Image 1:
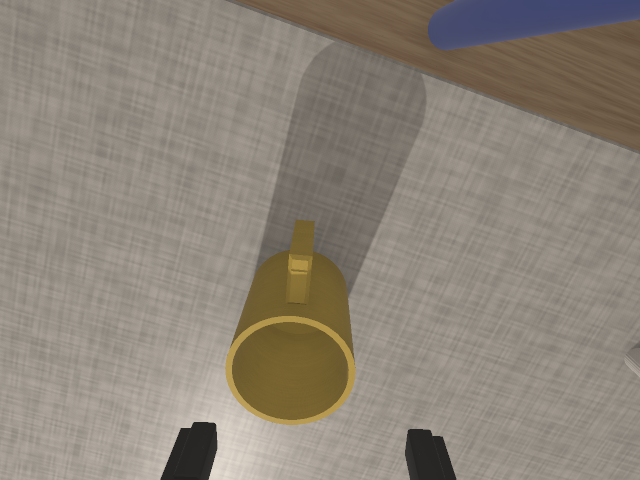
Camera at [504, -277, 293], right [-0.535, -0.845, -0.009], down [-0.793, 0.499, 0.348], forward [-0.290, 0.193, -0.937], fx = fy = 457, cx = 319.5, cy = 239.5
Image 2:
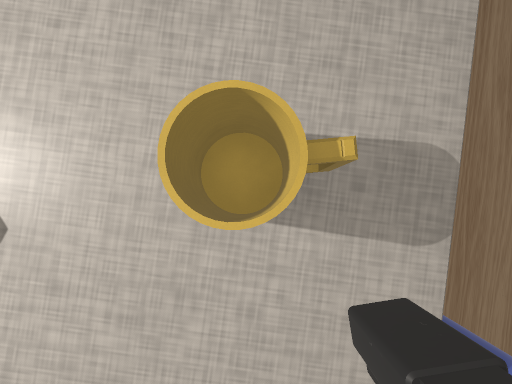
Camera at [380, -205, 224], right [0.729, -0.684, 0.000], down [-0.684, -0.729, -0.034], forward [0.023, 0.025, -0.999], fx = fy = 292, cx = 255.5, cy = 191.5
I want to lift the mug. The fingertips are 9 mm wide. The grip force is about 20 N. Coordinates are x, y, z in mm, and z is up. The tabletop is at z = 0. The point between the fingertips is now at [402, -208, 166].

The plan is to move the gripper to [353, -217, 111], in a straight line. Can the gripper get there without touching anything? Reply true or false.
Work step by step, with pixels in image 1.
Path of the gripper's tip: [311, 438] to [383, 413]
Height above the table: 166 mm to 111 mm
Nothing is in the way.
Answer: true

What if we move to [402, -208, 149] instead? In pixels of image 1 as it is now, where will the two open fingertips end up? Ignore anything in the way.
[226, 403] and [398, 408]

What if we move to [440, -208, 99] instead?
[200, 274] and [343, 279]
